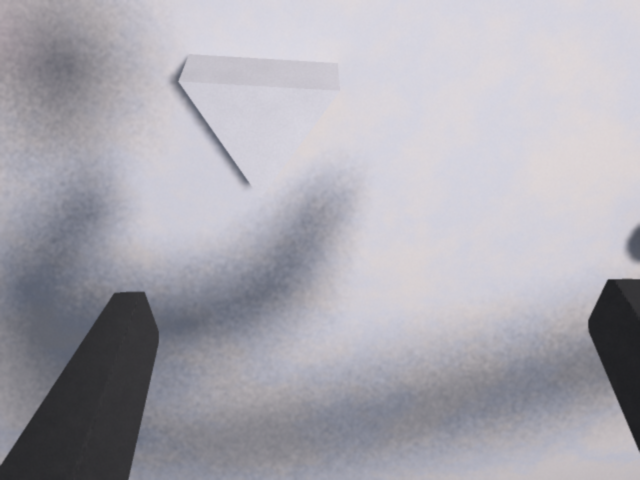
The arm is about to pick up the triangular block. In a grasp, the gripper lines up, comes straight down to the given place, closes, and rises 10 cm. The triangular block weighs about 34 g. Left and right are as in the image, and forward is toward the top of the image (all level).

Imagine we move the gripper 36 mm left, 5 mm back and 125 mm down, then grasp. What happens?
It's held firmly, and lifts cleanly.

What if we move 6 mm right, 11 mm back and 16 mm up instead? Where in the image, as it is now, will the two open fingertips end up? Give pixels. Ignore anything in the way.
[177, 410] and [639, 399]

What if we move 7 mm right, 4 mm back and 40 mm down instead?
[212, 204] and [558, 194]

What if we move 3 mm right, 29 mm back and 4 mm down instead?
[194, 375] and [563, 365]

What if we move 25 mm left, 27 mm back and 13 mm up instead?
[54, 435] and [467, 425]
